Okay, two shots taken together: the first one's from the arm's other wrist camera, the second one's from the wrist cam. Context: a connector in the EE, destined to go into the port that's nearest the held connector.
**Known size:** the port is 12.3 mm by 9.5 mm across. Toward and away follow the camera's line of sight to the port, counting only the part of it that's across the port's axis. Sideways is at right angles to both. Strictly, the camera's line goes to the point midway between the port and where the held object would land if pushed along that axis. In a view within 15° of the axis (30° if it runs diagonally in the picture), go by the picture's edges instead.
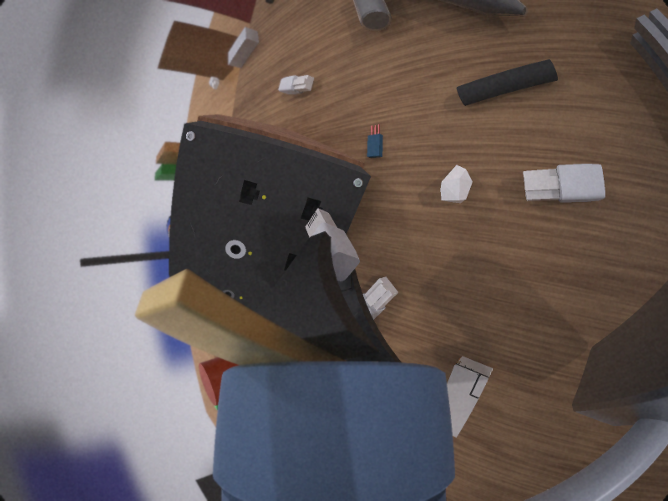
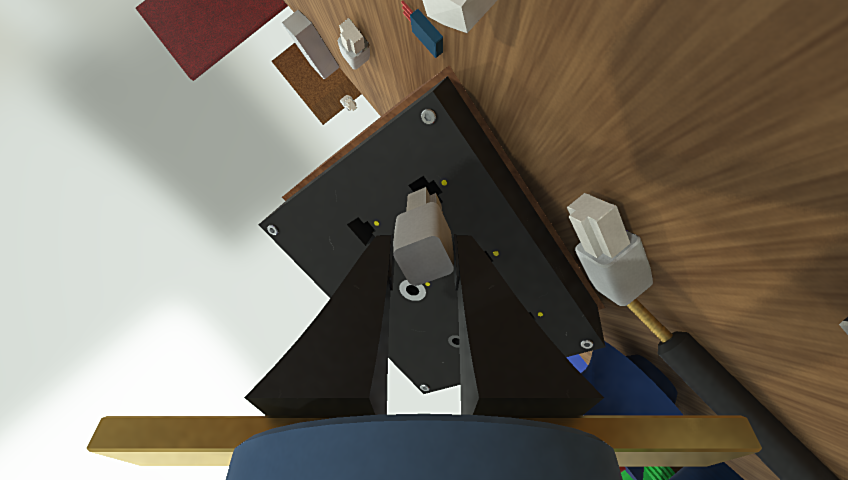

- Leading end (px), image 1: (316,219)
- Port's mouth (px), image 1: (310,209)
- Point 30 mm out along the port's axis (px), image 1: (315,235)
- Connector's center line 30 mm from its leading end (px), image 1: (336,259)
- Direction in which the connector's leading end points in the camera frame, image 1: [-0.31, -0.62, 0.72]
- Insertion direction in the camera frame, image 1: [-0.14, -0.50, 0.85]
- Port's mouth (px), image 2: (425,193)
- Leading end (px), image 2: (423,205)
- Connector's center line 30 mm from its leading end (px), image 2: (423,252)
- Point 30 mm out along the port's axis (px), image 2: (402,237)
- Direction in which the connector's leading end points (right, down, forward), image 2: [0.00, -0.51, 0.86]
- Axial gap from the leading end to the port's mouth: 11 mm
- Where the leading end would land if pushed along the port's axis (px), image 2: (431,190)
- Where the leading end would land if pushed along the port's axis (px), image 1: (315,211)
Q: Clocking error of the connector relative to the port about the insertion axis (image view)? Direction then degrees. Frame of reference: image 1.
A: CW 13 deg
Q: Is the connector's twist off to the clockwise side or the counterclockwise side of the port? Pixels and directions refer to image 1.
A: clockwise
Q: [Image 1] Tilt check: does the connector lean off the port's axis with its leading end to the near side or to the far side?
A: Near side
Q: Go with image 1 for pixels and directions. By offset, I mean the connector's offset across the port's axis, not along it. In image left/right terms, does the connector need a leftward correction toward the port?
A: Yes
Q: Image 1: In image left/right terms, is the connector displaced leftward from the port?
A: No
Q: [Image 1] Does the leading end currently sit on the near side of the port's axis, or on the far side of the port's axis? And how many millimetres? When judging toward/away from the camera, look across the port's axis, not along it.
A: Far side, 1 mm
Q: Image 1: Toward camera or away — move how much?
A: 1 mm toward the camera.
